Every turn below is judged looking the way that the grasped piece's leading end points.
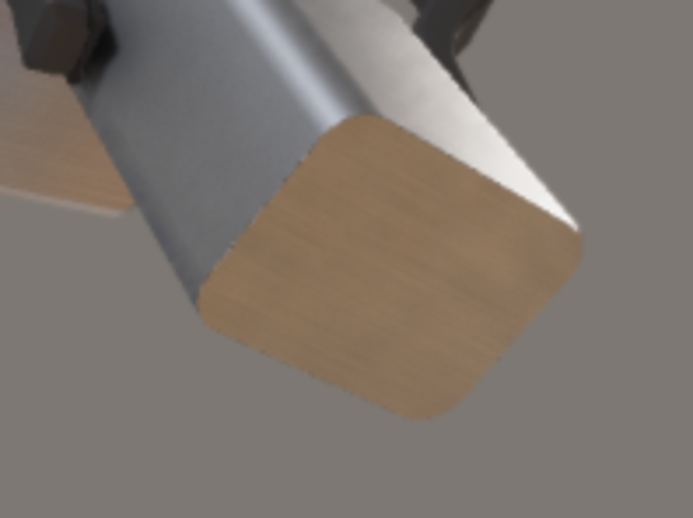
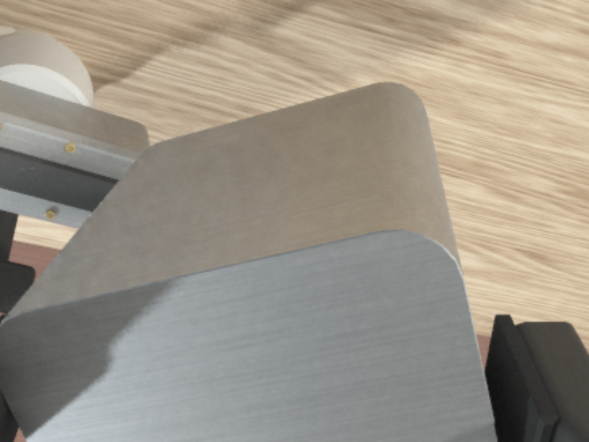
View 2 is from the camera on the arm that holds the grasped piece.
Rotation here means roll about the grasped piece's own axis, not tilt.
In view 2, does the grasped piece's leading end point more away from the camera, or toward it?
Away

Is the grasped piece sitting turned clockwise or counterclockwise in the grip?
Counterclockwise
